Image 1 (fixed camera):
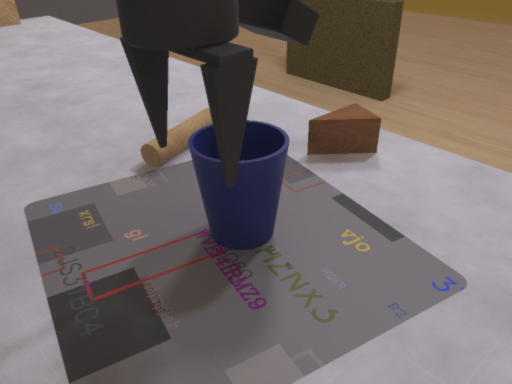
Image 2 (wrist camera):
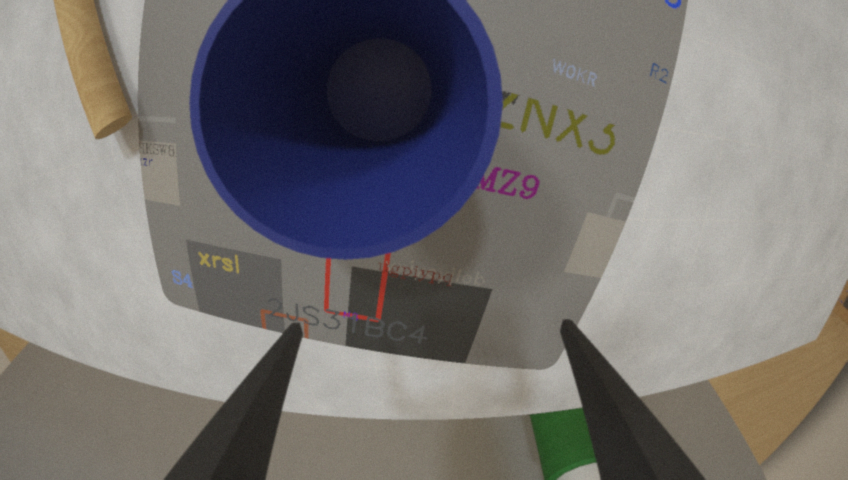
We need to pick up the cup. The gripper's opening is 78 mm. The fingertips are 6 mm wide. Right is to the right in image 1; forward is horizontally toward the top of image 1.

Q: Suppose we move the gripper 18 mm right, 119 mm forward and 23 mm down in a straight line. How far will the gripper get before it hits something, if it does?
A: About 48 mm
